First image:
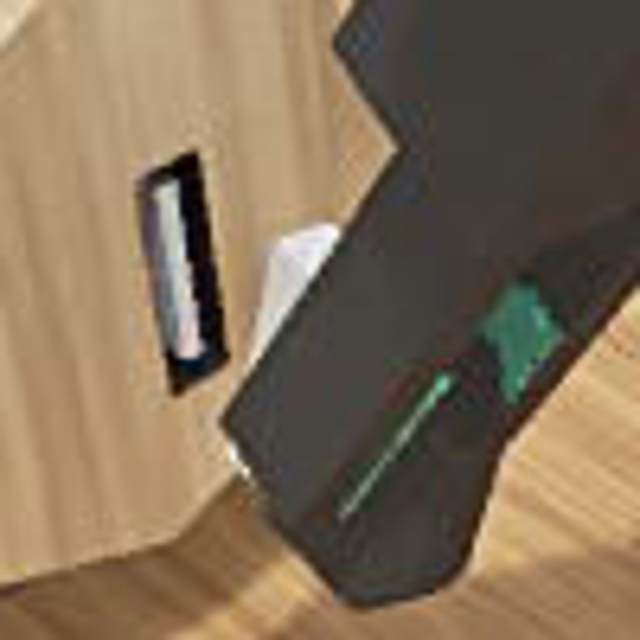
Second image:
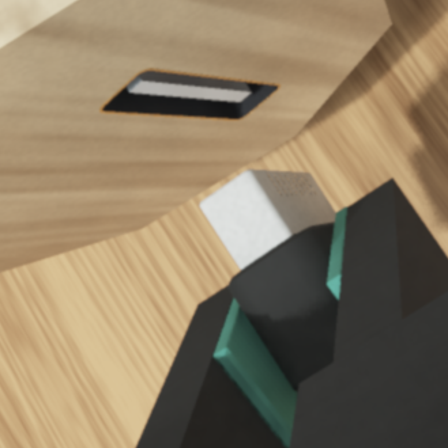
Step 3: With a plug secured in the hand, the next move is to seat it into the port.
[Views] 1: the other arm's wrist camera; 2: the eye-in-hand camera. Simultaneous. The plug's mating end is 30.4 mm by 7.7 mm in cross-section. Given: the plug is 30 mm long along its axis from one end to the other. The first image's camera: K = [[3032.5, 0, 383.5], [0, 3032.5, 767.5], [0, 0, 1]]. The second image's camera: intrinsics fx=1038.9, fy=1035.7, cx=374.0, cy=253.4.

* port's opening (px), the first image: (184, 276)
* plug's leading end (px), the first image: (277, 341)
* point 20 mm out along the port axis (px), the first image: (298, 367)
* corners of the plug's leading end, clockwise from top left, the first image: (275, 238), (332, 218), (279, 436), (224, 458)
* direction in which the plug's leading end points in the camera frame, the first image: [-0.63, -0.65, 0.42]
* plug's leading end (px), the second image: (259, 186)
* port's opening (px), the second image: (197, 97)
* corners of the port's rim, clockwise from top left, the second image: (97, 110), (143, 69), (281, 85), (241, 119)
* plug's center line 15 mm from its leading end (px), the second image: (322, 282)
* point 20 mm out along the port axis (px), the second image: (271, 223)
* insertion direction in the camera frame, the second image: [-0.50, -0.85, 0.17]
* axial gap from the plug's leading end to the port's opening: 14.9 mm
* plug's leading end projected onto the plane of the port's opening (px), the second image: (205, 92)
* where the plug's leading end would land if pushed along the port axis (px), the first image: (192, 275)
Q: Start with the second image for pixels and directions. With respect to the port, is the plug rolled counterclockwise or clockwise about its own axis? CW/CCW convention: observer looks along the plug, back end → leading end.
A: clockwise
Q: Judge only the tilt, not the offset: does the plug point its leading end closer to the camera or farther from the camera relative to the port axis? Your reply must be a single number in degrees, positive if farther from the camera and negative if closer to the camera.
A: -7
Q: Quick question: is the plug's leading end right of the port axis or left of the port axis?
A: right
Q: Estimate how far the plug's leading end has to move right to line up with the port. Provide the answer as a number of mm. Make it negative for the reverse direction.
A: -1.2
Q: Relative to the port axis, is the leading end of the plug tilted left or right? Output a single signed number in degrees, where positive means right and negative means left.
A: -3
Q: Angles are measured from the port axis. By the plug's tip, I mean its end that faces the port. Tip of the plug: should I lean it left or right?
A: Right.
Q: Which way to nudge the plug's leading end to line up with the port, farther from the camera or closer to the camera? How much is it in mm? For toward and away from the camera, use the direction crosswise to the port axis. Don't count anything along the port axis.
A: farther, 0.1 mm
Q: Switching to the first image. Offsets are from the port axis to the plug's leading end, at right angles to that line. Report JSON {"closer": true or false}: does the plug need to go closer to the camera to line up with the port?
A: {"closer": true}
